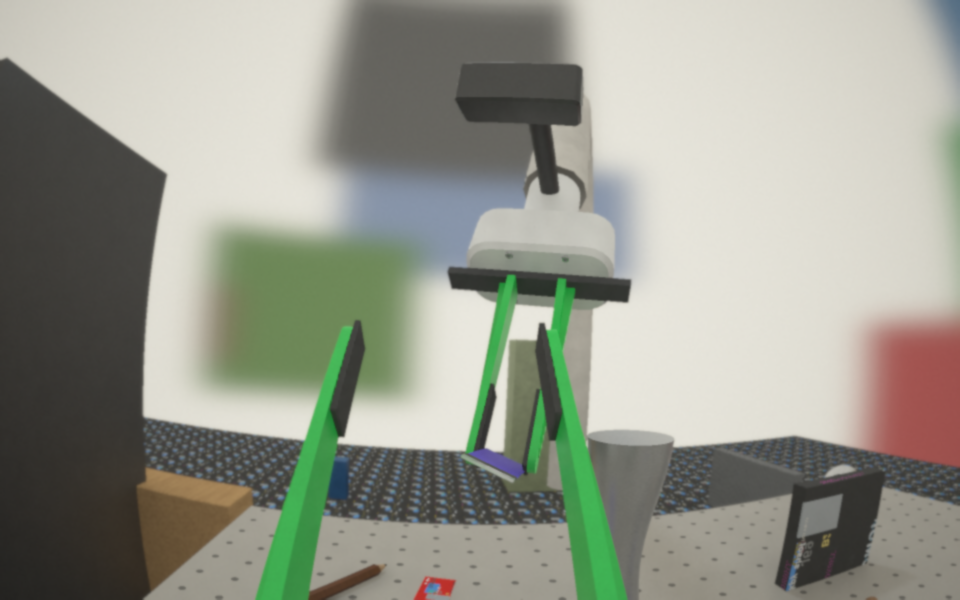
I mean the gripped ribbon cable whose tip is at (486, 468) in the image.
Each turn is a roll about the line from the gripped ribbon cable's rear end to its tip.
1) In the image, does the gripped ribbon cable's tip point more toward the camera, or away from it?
toward

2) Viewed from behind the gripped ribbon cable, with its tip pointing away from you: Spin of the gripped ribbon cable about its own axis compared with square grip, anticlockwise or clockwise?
anticlockwise
